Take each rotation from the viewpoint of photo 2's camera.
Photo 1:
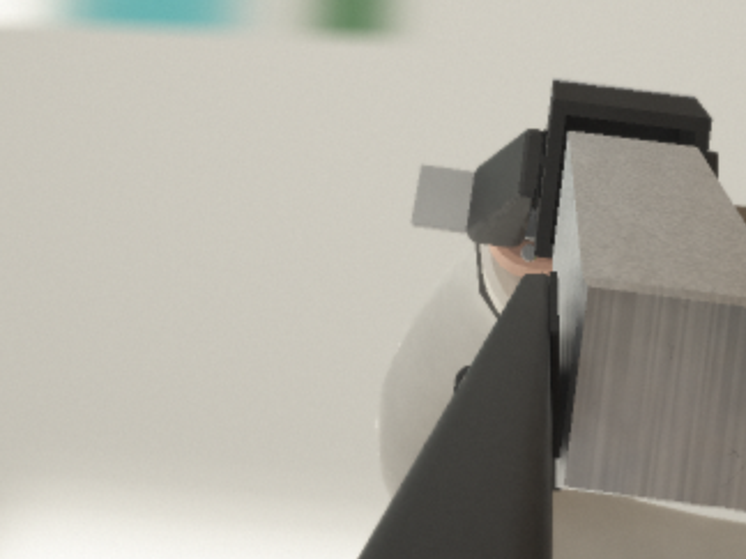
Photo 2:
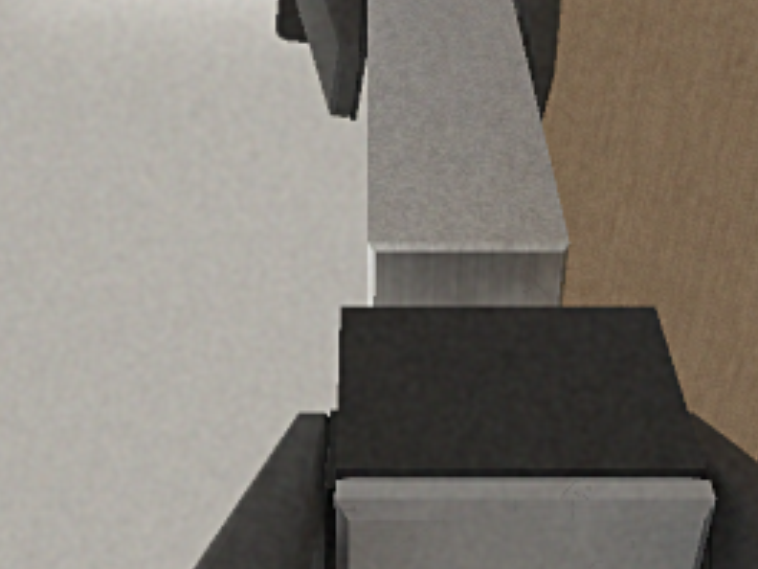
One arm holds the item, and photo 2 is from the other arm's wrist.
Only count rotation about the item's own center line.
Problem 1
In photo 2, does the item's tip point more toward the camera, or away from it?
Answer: toward
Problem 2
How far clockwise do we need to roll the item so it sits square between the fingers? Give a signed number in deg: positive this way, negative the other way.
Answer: 7.8
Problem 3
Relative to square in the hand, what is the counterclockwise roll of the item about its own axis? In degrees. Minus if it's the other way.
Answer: 7.8
